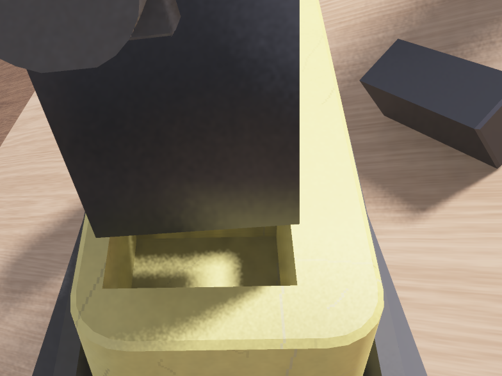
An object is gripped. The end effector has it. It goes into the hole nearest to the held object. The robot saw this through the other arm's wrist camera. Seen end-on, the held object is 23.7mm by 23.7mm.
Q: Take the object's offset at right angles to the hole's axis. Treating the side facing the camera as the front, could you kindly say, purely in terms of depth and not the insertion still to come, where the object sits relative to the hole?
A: Behind it
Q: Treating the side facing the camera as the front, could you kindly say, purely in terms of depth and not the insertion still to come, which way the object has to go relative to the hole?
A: Toward the front
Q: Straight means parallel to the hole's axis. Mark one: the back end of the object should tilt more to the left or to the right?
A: right
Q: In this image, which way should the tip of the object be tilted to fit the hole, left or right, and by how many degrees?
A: Left, 5 degrees
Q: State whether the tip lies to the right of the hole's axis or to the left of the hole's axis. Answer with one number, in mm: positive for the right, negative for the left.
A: 0.1
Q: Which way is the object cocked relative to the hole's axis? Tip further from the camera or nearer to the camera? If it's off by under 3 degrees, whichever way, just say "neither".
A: neither
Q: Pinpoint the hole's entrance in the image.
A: (200, 213)
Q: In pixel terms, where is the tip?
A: (198, 162)
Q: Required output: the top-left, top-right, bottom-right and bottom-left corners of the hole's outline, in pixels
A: (121, 154), (282, 151), (297, 285), (102, 288)
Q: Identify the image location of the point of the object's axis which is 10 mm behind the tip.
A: (188, 104)
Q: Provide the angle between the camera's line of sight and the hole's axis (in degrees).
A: 41
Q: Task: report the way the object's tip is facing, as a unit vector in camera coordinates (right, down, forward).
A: [0.10, 0.65, 0.75]
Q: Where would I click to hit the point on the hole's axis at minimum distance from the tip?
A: (198, 173)
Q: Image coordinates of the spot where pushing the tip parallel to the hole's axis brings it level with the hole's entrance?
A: (201, 203)
